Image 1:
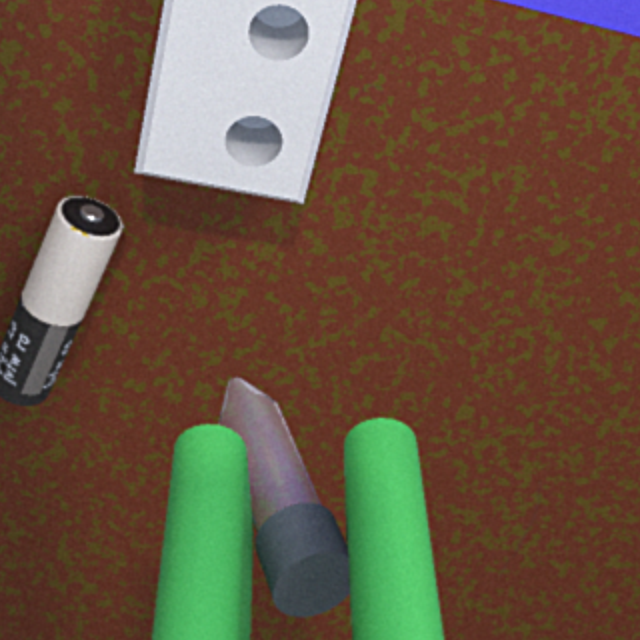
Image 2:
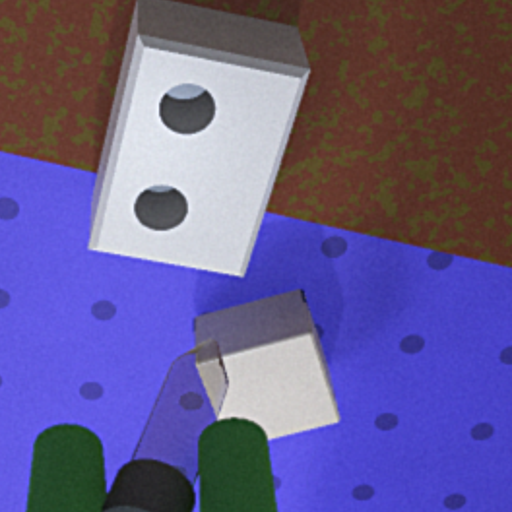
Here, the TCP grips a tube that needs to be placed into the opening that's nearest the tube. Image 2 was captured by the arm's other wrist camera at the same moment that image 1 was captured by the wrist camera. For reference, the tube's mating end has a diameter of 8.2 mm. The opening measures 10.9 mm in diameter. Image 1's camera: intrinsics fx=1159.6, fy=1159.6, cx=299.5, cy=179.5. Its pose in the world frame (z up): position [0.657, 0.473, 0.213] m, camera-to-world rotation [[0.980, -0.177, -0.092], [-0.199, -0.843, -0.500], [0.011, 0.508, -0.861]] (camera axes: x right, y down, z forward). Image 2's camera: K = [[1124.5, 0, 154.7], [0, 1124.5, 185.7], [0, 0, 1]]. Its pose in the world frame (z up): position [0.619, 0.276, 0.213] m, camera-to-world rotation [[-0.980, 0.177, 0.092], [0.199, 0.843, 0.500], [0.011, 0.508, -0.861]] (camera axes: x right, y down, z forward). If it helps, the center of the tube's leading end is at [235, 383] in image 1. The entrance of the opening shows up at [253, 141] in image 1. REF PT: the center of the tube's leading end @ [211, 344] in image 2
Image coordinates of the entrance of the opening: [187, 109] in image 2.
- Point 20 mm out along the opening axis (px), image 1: [251, 197]
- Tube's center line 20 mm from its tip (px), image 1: [276, 486]
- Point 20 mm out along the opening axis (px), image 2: [191, 160]
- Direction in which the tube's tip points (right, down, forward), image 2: [0.28, -0.49, 0.83]
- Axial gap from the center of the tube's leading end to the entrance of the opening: 69.9 mm
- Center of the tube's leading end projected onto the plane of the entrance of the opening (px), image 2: [191, 113]
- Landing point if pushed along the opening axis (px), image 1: [249, 137]
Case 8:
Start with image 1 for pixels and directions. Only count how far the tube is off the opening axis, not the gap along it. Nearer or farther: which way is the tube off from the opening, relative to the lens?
Nearer
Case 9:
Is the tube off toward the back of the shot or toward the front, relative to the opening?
Toward the front
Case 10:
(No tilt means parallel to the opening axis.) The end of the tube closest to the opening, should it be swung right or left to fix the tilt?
It should be swung right.
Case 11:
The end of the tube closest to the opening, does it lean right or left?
It leans left.
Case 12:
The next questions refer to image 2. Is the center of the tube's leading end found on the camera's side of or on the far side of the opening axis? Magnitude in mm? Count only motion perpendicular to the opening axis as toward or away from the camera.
1.0 mm to the far side
